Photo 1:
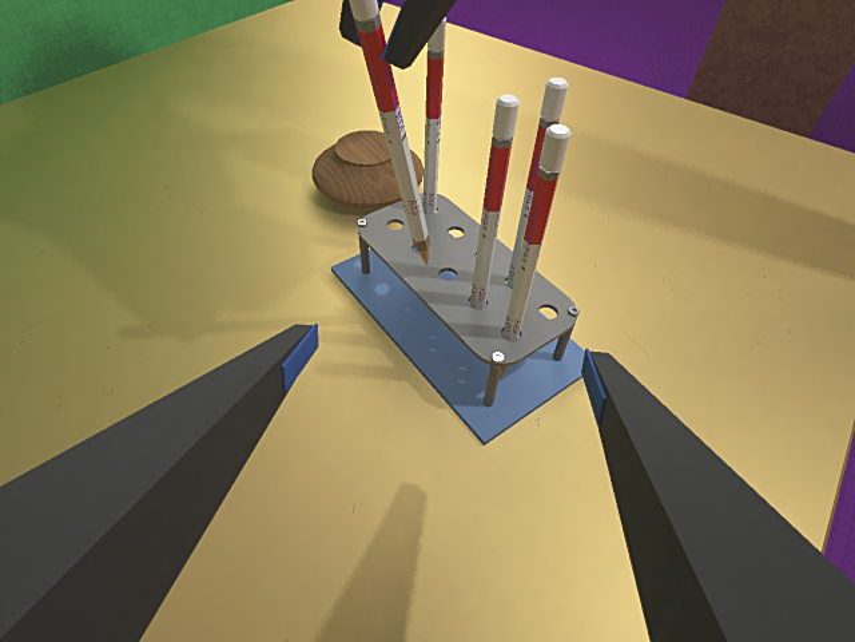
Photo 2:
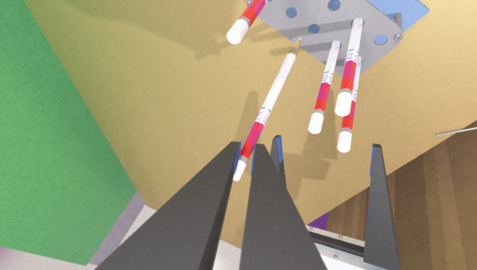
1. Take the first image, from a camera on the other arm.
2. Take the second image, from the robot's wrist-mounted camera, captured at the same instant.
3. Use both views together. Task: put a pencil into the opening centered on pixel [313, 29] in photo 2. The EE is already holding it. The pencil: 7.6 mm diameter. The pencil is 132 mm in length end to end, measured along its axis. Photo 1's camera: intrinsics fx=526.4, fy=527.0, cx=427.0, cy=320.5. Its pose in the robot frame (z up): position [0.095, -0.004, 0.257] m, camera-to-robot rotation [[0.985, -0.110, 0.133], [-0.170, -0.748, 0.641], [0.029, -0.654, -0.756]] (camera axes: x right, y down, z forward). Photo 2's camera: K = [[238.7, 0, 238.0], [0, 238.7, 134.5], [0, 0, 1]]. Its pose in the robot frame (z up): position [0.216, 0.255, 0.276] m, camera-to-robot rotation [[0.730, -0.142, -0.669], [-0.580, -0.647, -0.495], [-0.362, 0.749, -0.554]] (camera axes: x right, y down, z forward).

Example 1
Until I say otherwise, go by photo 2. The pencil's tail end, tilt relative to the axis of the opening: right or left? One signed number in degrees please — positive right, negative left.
-3

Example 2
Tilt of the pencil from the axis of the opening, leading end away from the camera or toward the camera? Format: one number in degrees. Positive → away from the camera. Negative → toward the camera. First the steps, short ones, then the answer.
Leading end at (300, 37)
50 mm back along its center line: (278, 82)
If it were straight, that would be at (285, 73)
The difference has a component of 12.5 px away from the camera
At about 1.06 px/mm, that's 12.5 / 1.06 = 11.8 mm
Its tail end leans asin(11.8 / 50) = 14° that way, so its leading end points toward the camera
So: -14

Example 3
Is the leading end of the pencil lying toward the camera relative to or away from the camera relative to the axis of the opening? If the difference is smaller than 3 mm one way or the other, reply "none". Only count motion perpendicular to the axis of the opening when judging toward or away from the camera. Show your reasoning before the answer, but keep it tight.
Photo 2: leading end at (300, 37), opening at (313, 29)
Photo 1: leading end at (427, 265), opening at (447, 273)
Let g be the gap along the axis, d the offset away from photo 2's camera, and s the offset to the right in photo 2
s ≈ -7.9 mm
In photo 2 it looks 8.5 mm out along the axis: 0.48 g + 0.88 d + 0.03 s = 8.5
In photo 1 it looks 3.3 mm out along the axis: 0.72 g - 0.59 d - 0.36 s = 3.3
Solving: g = 6.1 mm, d = 6.6 mm
So: away

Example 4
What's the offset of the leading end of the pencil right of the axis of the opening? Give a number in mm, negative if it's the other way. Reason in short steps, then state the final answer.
Leading end at (300, 37), opening at (313, 29)
Gap along the axis ≈ 6.1 mm
Pushed straight in, it lands at (302, 33)
Its miss has a component of 9.4 px left
Scale that way ≈ 1.19 px/mm
Offset = 9.4 / 1.19 = 7.9 mm
So: -7.9
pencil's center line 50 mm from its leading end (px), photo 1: (408, 189)
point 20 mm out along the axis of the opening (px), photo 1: (450, 242)
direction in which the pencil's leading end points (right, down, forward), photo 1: [0.15, 0.51, 0.84]
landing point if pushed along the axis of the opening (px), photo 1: (426, 274)
